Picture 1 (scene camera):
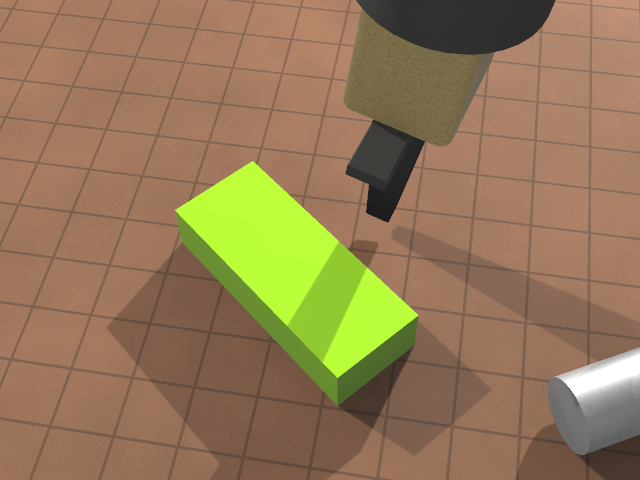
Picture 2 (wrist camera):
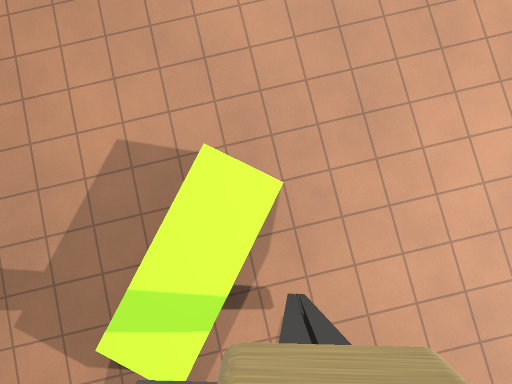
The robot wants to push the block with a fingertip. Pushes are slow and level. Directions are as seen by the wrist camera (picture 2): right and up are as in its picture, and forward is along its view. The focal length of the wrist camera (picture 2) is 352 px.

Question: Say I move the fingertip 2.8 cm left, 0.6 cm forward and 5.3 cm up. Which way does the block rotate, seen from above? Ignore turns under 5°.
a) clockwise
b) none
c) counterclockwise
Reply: c

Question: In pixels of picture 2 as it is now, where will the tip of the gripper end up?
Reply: (238, 193)

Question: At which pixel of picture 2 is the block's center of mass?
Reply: (196, 262)
